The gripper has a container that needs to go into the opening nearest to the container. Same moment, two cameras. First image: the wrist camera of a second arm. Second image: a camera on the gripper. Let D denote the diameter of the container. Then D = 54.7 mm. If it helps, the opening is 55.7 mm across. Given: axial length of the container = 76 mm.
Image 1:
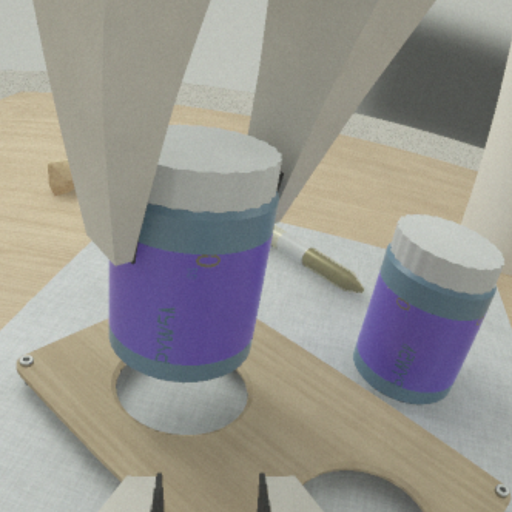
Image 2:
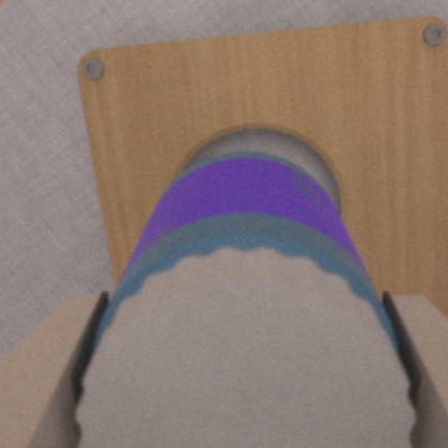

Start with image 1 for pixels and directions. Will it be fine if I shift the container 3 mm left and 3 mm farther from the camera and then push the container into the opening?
No. That move goes the wrong way. Shift the container 3 mm right and 3 mm farther from the camera. Then push it straight in.
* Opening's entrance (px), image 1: (182, 383)
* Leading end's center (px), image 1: (180, 339)
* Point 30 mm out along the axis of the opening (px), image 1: (188, 325)
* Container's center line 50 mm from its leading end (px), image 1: (191, 220)
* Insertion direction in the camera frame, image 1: [-0.10, 0.76, 0.64]
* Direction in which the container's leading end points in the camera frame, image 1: [-0.10, 0.76, 0.64]
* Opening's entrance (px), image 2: (256, 213)
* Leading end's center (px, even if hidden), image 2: (245, 243)
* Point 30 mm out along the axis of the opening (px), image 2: (258, 249)
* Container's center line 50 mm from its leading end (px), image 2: (245, 340)
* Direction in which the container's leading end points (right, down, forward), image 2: [0.01, -0.28, 0.96]
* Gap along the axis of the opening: 25 mm
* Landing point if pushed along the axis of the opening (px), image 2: (245, 213)
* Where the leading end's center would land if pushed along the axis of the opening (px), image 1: (175, 387)
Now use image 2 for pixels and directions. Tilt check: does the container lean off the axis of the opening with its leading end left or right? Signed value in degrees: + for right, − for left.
0
